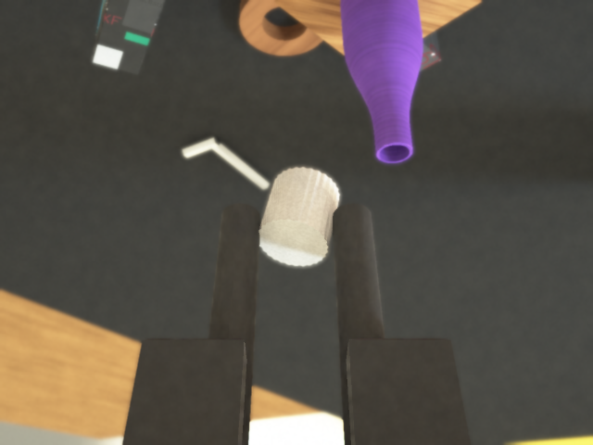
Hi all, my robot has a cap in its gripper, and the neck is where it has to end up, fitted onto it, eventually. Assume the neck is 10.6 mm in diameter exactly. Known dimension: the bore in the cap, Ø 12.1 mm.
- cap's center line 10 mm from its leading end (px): [298, 219]
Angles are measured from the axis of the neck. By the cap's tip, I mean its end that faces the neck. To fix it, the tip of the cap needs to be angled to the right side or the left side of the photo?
It needs to be angled to the left side.
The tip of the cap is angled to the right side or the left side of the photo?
It is angled to the right side.
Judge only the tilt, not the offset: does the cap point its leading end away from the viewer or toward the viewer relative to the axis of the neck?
away
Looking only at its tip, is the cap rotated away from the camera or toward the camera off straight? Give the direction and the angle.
Away from the camera, 15°
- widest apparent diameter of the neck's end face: 37 px
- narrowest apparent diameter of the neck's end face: 20 px
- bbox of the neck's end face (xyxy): [375, 142, 413, 163]
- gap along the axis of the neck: 15.7 mm
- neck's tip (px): [394, 153]
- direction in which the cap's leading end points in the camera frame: [0.20, -0.74, 0.65]
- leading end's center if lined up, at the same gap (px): [399, 201]
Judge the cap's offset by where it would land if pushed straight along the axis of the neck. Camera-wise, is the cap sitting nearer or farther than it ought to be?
nearer
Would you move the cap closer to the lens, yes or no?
No
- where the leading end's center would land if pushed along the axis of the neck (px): [304, 142]
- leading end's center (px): [306, 191]
